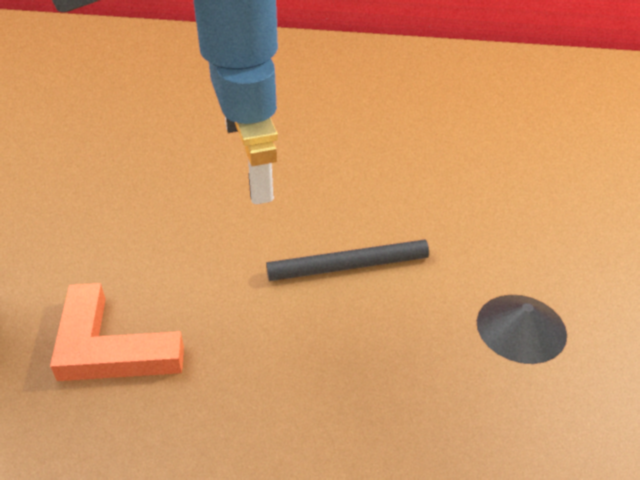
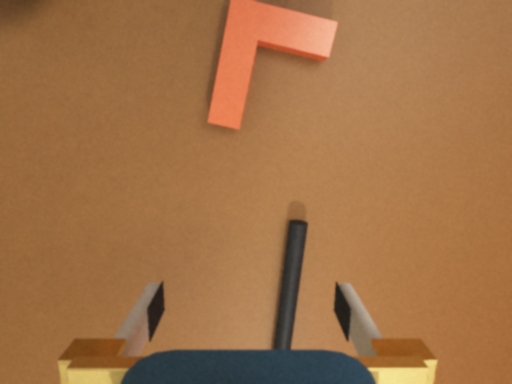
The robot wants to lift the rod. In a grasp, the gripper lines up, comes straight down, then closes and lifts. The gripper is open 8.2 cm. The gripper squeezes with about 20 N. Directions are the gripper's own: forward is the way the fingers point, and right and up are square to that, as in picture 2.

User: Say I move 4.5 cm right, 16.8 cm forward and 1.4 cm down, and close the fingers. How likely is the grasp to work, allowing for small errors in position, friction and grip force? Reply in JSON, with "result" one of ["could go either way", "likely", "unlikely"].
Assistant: {"result": "could go either way"}
